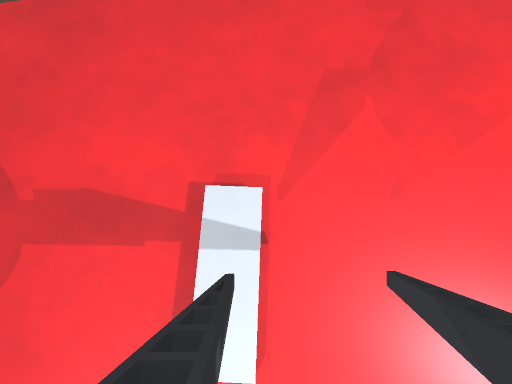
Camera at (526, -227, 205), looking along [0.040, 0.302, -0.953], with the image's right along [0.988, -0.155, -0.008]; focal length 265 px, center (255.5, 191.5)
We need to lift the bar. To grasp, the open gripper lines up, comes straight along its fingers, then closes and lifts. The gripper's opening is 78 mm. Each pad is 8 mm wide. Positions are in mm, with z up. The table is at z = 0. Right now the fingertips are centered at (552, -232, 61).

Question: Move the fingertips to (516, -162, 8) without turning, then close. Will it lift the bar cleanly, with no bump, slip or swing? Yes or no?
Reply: Yes
